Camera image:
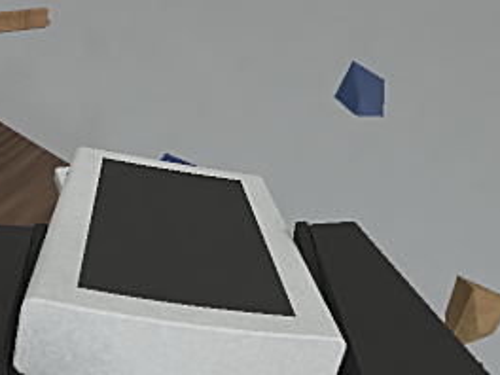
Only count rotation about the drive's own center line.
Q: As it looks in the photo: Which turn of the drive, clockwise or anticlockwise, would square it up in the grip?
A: anticlockwise

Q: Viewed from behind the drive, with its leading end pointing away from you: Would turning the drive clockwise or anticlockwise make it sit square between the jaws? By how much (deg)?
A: anticlockwise, 11 deg

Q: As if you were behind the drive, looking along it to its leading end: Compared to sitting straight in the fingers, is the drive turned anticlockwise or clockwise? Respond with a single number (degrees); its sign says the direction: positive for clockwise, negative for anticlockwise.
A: 11

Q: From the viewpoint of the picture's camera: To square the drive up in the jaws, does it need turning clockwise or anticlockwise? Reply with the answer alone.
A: anticlockwise
